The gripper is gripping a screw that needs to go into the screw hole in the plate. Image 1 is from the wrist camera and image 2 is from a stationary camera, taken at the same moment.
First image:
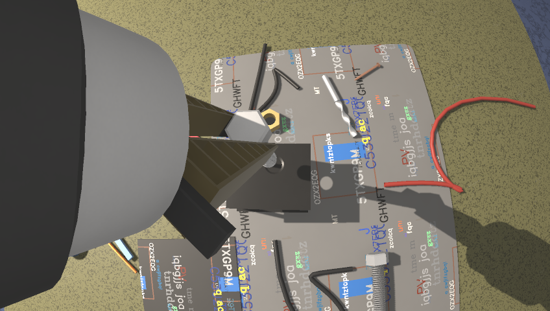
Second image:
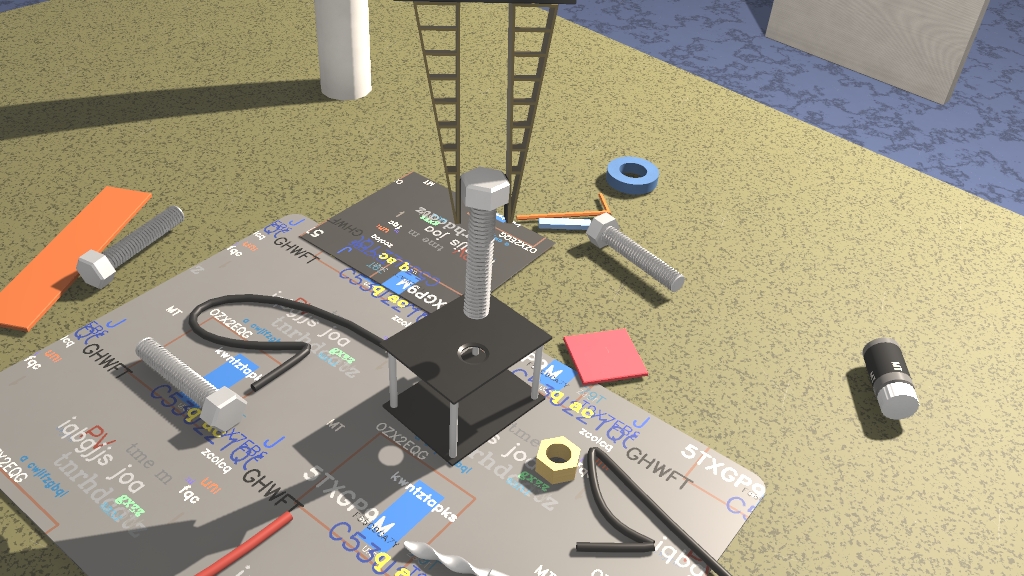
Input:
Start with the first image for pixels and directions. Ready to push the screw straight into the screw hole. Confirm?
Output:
No. Swing the screw's rear end 3 degrees to the right, pivoting on its bottom. Shift the screw 3 mm to the right and 2 mm toward the top of the picture. Then guide it straight in.

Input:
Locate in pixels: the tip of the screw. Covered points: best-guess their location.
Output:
(268, 159)

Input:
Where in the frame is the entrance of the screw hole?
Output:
(274, 164)

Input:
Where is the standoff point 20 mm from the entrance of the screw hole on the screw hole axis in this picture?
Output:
(272, 160)

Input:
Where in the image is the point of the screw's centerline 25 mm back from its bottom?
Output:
(264, 153)

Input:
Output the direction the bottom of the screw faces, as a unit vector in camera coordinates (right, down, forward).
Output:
[0.12, 0.22, 0.97]

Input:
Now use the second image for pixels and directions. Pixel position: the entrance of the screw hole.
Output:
(473, 353)

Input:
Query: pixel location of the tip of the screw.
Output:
(476, 312)

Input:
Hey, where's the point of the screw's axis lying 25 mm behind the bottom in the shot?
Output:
(478, 279)

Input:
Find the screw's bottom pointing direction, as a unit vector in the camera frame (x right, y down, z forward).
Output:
[-0.08, 0.81, 0.59]

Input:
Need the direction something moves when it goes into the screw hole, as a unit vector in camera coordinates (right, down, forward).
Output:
[-0.06, 0.77, 0.63]

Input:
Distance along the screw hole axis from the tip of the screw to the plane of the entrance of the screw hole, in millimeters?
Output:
32 mm

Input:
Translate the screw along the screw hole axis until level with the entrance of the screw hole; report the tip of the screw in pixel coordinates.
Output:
(474, 349)

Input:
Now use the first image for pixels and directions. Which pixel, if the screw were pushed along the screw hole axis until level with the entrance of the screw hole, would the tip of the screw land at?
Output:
(271, 166)
